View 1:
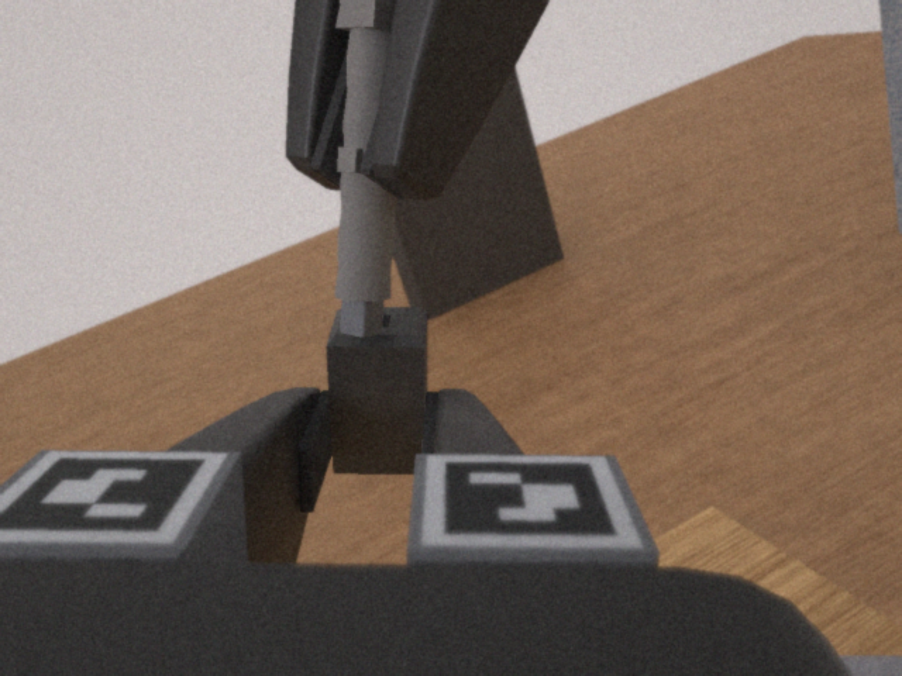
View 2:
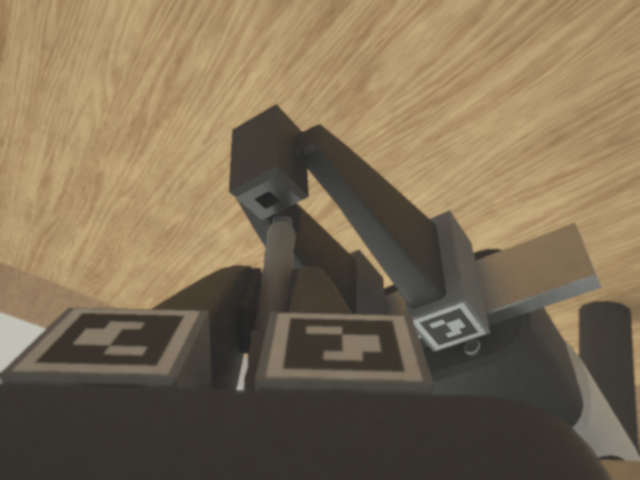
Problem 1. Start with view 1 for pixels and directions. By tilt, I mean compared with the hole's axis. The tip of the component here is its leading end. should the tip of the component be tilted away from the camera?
yes

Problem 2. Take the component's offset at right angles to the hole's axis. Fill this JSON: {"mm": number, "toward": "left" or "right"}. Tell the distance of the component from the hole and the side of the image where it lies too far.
{"mm": 2, "toward": "left"}

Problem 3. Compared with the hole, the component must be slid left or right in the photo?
Right

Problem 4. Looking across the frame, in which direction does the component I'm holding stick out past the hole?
To the left.

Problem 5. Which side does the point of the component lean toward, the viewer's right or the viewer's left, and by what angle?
The viewer's left, 5°

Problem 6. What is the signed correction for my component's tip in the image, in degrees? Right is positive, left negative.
5°

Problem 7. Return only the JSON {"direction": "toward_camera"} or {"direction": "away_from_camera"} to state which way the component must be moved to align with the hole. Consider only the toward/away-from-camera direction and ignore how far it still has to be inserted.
{"direction": "away_from_camera"}

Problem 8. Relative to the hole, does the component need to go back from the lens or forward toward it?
Back from the lens, 7 mm.

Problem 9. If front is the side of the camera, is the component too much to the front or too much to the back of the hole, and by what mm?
Too much to the front, 7 mm.
